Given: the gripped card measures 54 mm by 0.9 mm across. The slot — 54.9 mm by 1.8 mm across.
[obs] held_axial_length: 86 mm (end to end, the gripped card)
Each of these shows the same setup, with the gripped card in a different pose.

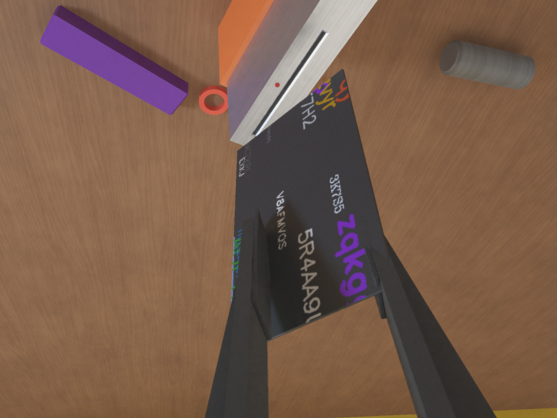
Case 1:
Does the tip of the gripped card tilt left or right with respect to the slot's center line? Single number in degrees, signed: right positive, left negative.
4
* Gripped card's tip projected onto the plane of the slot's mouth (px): [280, 85]
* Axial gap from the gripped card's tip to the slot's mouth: 18.6 mm

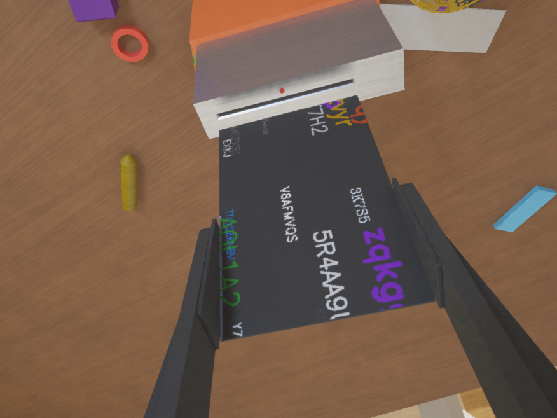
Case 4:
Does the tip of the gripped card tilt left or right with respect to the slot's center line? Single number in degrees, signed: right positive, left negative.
0
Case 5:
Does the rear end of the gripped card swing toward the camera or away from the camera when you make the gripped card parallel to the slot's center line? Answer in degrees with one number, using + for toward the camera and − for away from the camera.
0
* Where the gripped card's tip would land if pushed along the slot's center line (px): [284, 99]
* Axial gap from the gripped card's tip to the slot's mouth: 9.1 mm
